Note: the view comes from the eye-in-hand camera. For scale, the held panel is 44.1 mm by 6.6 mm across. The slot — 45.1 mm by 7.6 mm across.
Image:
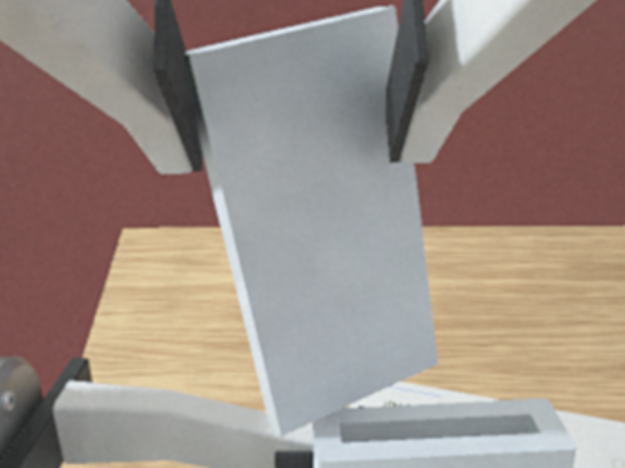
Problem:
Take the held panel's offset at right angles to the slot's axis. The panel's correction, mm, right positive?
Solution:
19.2 mm
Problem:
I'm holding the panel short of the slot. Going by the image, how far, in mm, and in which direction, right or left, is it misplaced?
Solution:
19.2 mm, left
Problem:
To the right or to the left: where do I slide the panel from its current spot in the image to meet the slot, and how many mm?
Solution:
To the right, 19.2 mm
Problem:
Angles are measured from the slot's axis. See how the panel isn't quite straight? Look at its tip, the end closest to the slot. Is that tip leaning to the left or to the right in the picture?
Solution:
Right
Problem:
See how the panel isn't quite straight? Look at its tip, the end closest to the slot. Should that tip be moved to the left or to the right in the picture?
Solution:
Left
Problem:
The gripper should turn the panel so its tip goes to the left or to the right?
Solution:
So the tip goes to the left.
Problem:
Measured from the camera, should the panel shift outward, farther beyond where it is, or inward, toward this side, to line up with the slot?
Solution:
Inward
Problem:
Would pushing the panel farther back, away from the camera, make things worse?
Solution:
Yes
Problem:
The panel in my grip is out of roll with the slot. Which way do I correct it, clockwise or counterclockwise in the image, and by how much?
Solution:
Clockwise, by 26°.
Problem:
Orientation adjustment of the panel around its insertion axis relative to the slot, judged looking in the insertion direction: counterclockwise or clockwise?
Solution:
clockwise
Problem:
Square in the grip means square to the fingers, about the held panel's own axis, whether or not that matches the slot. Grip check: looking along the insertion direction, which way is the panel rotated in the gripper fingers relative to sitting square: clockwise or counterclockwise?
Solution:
Counterclockwise
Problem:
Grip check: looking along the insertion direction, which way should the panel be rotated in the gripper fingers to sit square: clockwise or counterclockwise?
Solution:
Clockwise
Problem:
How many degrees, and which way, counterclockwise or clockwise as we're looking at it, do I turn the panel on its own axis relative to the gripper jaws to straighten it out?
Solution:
26 degrees clockwise
